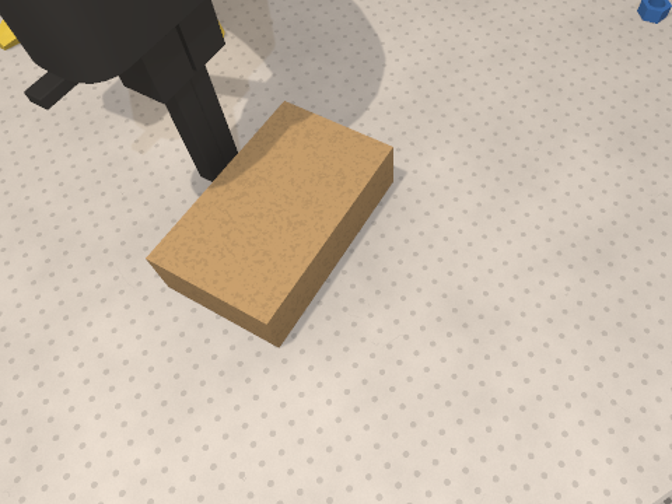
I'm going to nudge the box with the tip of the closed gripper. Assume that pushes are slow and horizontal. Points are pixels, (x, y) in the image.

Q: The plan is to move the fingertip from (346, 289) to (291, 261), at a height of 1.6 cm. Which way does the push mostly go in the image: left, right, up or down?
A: left

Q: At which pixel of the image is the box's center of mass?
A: (281, 216)

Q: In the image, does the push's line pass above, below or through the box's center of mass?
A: Below it

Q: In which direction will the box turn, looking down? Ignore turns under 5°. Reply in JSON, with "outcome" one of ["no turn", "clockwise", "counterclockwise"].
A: {"outcome": "clockwise"}
